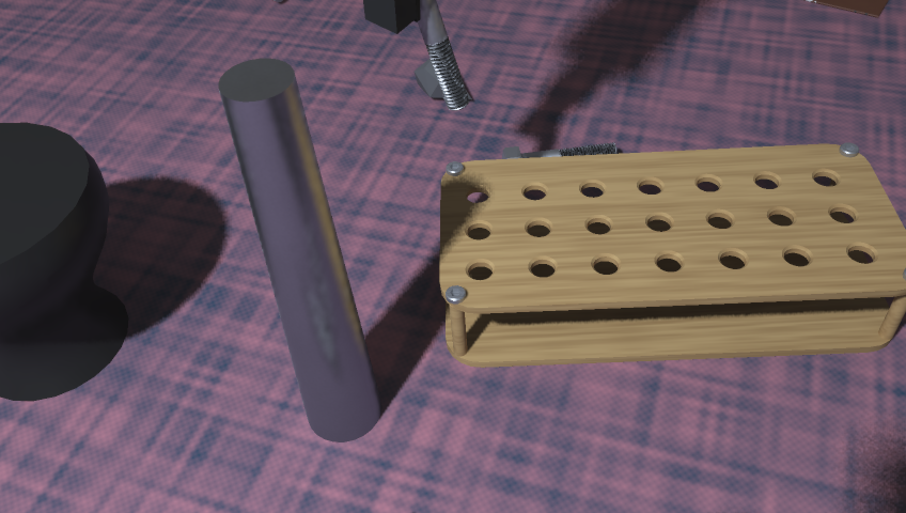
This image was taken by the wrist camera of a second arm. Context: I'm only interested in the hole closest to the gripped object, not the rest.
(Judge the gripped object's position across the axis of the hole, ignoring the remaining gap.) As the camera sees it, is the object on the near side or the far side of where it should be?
the near side

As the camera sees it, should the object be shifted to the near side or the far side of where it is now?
the far side

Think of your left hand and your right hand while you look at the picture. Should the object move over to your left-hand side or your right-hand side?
It should move over to the right-hand side.

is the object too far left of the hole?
yes

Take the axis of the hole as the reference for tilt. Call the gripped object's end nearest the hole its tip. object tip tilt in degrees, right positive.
14

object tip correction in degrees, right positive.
-14

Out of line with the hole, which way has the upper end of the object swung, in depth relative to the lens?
Away from the lens

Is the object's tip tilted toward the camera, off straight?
Yes.

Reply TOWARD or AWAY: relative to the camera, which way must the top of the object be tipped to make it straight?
TOWARD
